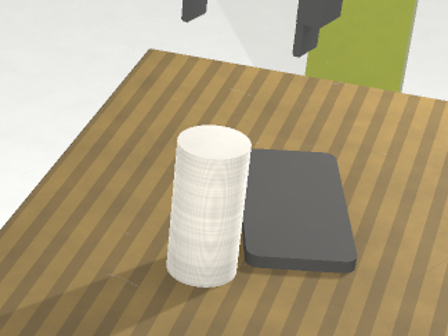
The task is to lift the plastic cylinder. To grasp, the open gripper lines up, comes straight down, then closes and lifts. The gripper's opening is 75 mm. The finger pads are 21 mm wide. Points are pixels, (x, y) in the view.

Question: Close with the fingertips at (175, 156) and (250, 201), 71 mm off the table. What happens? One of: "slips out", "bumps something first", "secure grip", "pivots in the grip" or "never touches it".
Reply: secure grip
